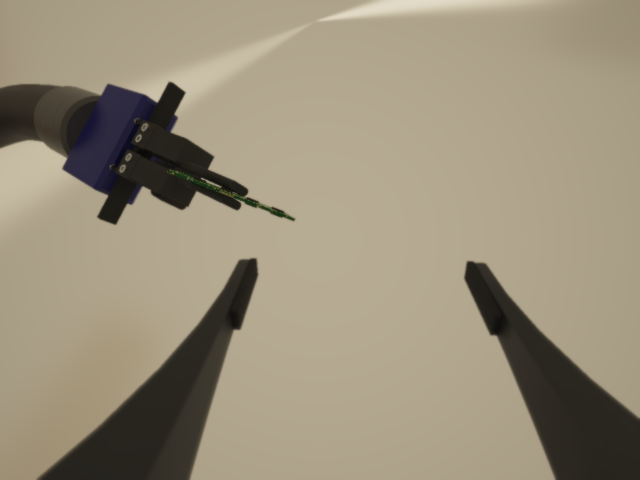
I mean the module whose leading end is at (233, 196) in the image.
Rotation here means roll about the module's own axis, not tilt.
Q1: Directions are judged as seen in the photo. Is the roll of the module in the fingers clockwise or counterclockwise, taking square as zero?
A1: Counterclockwise
